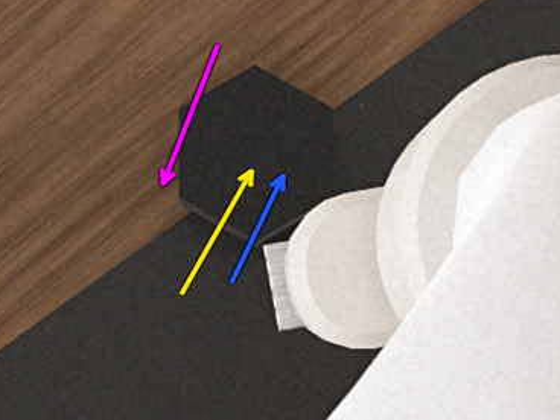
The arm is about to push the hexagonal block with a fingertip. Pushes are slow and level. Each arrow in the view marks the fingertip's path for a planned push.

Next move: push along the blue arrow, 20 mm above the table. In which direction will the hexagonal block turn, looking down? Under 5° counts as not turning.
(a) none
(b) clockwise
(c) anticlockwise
c
